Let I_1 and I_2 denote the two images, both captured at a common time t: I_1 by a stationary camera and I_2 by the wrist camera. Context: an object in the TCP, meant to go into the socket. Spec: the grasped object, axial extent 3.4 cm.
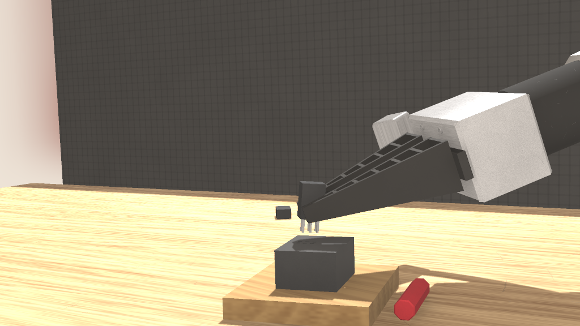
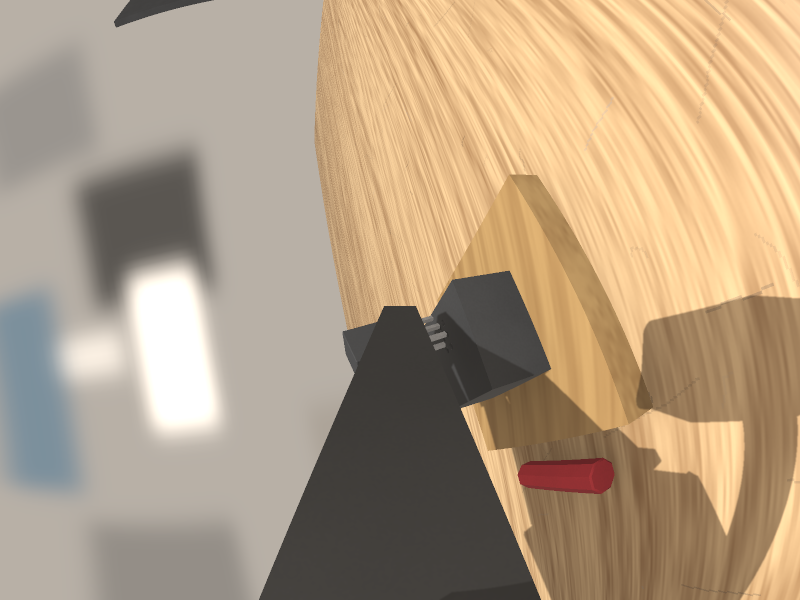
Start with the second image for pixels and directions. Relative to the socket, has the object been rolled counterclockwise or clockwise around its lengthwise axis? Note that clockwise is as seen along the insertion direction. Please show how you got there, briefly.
Across its leading end, its midline runs from (431, 322) to (446, 340)
Matched to the socket, that would run from (432, 317) to (444, 345)
So it's rolled about 29° counterclockwise
=> Counterclockwise

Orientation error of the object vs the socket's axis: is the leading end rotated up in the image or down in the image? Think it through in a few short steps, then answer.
Leading end at (438, 331)
30 mm back along its center line: (362, 354)
If it were straight, that would be at (360, 347)
The difference has a component of 7.3 px down in the image
At about 2.85 px/mm, that's 7.3 / 2.85 = 2.6 mm
Its rear end leans asin(2.6 / 30) = 5° that way, so its leading end points up in the image
=> Up

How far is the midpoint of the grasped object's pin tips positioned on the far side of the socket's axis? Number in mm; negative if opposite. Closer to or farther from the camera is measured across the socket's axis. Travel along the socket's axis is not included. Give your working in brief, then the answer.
The second image: leading end at (438, 331), socket at (445, 336)
The first image: leading end at (309, 231), socket at (306, 242)
Let g be the gap along the axis, d the offset away from the second image's camera, and s the offset downward in the second image
s ≈ -2.8 mm
In the second image it looks 2.1 mm out along the axis: 0.93 g + 0.38 d = 2.1
In the first image it looks 7.3 mm out along the axis: 0.98 g - 0.17 d - 0.12 s = 7.3
Solving: g = 5.7 mm, d = -8.3 mm
=> -8.3

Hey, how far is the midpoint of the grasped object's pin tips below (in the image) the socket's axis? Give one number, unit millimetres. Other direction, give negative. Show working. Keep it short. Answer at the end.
Leading end at (438, 331), socket at (445, 336)
Gap along the axis ≈ 5.7 mm
Pushed straight in, it lands at (451, 328)
Its miss has a component of 7.0 px up in the image
Scale that way ≈ 2.54 px/mm
Offset = 7.0 / 2.54 = 2.8 mm
=> -2.8

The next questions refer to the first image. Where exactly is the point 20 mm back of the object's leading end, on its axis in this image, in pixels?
(311, 203)

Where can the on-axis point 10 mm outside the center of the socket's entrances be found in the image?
(305, 228)

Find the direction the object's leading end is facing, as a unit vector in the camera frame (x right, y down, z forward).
[-0.06, 0.99, 0.11]

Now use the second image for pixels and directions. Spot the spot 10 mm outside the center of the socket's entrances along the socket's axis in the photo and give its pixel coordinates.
(422, 341)

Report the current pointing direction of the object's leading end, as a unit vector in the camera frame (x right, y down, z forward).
[0.91, -0.24, 0.33]

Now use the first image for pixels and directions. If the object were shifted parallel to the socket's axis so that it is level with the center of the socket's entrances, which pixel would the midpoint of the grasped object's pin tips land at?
(309, 239)
